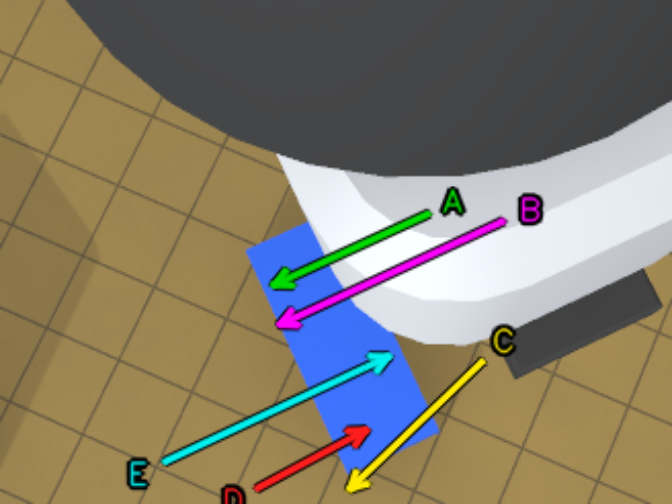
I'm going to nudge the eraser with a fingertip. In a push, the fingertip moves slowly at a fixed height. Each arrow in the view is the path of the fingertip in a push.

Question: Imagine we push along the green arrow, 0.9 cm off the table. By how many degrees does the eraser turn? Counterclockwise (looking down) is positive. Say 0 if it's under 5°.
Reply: 36

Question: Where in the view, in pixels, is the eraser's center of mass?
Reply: (343, 342)

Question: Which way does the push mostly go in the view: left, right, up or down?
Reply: left
